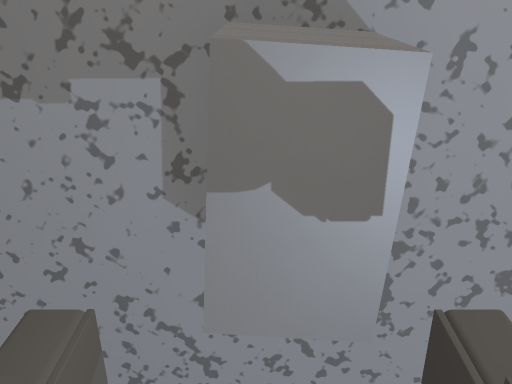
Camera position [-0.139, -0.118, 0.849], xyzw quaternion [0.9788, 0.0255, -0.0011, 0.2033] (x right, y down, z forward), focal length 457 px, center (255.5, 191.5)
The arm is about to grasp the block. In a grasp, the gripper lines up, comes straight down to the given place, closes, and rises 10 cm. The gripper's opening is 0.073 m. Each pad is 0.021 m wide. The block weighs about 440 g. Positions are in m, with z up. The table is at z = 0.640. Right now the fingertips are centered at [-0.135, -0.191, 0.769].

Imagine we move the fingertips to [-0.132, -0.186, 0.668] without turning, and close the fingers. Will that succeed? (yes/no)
no

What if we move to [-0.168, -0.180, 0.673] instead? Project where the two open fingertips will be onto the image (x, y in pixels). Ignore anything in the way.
[94, 154] and [273, 153]
